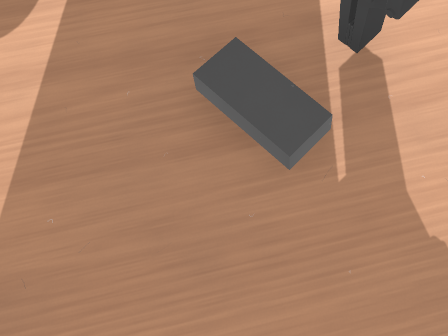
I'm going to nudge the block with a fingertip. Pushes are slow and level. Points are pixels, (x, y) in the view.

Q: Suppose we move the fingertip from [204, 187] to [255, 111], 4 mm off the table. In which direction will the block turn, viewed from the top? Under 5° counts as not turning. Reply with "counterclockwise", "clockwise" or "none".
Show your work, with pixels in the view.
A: In the view, it goes mostly up.
The center of mass is at [261, 101].
The push's line passes through the center of mass.
Pushing up, through the center of mass, slides it with almost no turn.
Answer: none
